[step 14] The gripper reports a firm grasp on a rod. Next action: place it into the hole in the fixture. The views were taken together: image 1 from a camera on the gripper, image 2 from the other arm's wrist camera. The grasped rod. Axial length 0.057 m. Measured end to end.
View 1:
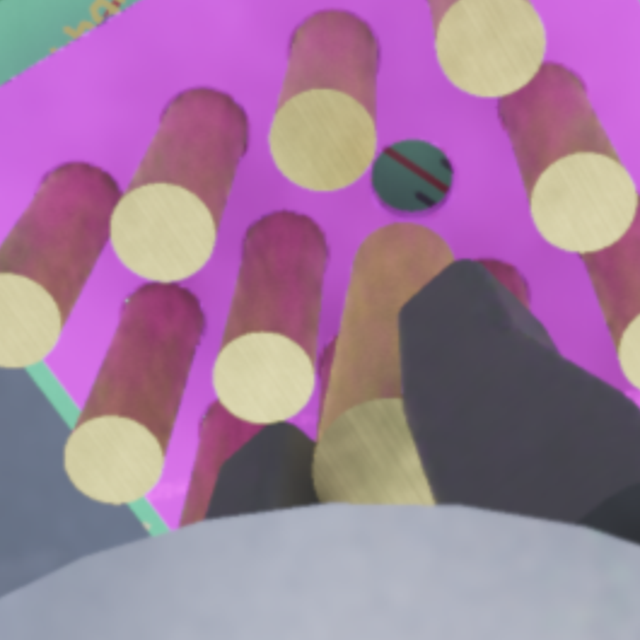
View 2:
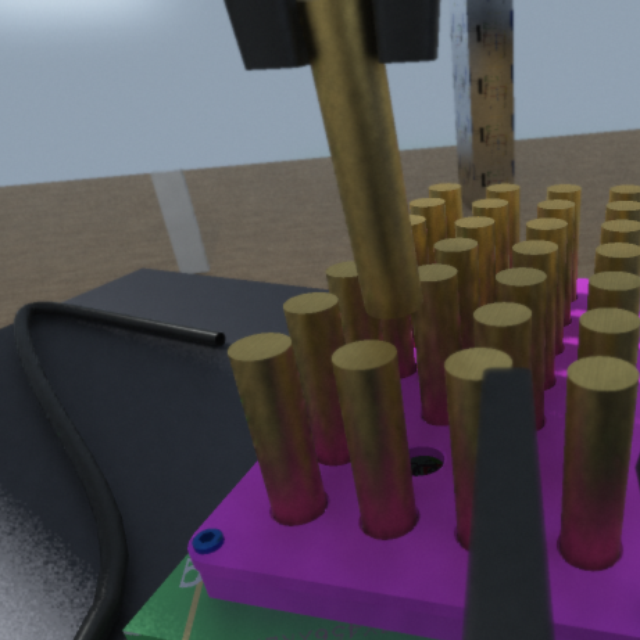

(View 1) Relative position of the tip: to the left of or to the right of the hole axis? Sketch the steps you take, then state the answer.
Tip at (404, 272), hole at (412, 180)
Gap along the axis ≈ 45.6 mm
Pushed straight in, it lands at (399, 156)
Its miss has a component of 11.8 px left
Scale that way ≈ 6.56 px/mm
Offset = 11.8 / 6.56 = 1.8 mm
Answer: Left
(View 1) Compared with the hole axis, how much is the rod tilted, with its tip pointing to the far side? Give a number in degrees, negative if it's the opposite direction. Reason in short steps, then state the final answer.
If it were straight, the rod would be seen about 23° from end-on
It's seen about 16° from end-on
Its tail end leans 23 - 16 = 7° to the near side, so its tip points to the far side
Answer: 7
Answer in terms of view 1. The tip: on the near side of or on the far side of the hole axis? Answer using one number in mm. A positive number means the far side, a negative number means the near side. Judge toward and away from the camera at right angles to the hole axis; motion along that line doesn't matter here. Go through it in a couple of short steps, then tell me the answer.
View 1: tip at (404, 272), hole at (412, 180)
View 2: tip at (394, 304), hole at (419, 459)
Let g be the gap along the axis, d the offset away from view 1's camera, and s the offset to the right in view 1
s ≈ -1.8 mm
In view 1 it looks 11.0 mm out along the axis: 0.32 g + 0.95 d + 0.01 s = 11.0
In view 2 it looks 34.2 mm out along the axis: 0.8 g + 0.39 d + 0.45 s = 34.2
Solving: g = 45.6 mm, d = -3.8 mm
Answer: -3.8
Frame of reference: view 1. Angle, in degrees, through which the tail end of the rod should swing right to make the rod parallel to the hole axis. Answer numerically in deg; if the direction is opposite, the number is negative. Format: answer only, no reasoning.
2
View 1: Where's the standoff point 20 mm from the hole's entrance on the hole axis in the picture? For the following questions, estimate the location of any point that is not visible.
(415, 227)
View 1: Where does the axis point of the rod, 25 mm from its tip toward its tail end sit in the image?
(399, 341)
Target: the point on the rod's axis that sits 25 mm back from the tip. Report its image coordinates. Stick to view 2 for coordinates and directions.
(372, 190)
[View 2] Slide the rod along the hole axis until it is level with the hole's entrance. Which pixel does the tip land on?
(413, 469)
